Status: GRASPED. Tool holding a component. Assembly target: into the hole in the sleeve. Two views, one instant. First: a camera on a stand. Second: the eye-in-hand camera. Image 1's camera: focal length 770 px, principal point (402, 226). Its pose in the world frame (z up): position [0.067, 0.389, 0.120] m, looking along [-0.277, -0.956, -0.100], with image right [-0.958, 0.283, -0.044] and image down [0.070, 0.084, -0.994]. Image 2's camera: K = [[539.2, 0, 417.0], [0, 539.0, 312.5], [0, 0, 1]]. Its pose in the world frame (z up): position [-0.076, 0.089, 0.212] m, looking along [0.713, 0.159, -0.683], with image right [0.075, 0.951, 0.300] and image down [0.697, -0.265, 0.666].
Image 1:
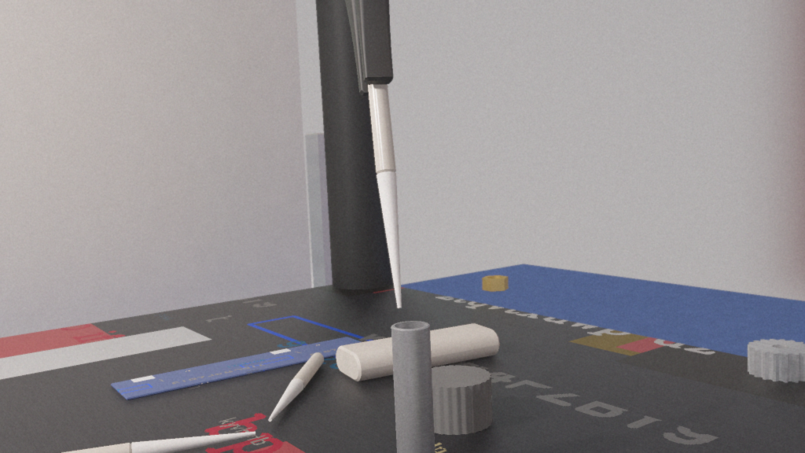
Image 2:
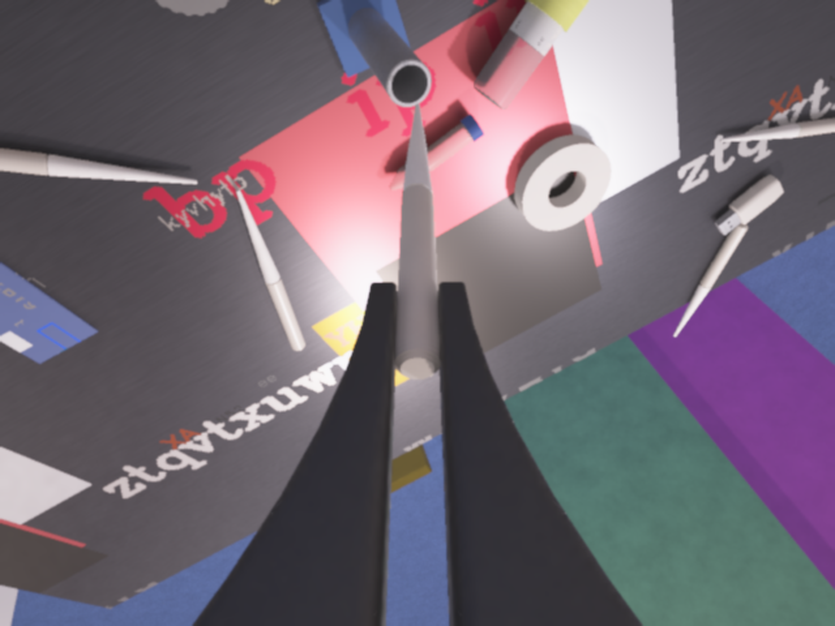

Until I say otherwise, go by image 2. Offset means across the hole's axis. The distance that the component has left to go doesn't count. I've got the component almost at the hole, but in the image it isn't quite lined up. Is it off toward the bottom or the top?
bottom
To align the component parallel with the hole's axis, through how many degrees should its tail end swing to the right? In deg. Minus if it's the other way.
+17
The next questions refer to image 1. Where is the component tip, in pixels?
(399, 307)
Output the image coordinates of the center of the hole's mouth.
(410, 325)
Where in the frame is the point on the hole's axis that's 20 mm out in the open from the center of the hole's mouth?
(408, 269)
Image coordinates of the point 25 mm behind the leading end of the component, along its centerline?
(392, 238)
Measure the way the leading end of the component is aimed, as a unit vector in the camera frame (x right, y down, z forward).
[0.10, 0.98, -0.20]
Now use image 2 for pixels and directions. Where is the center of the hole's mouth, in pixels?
(409, 84)
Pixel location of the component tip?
(417, 105)
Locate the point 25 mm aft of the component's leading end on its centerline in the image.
(417, 146)
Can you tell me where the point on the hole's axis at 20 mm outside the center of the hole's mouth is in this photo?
(431, 112)
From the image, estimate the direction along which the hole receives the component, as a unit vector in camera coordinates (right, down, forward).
[-0.30, -0.67, 0.68]
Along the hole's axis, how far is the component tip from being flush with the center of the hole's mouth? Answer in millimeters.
6.6 mm
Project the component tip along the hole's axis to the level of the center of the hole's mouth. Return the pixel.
(410, 96)
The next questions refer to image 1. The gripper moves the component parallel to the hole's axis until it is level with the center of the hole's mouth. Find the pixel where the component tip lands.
(400, 326)
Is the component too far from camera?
No
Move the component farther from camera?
Yes
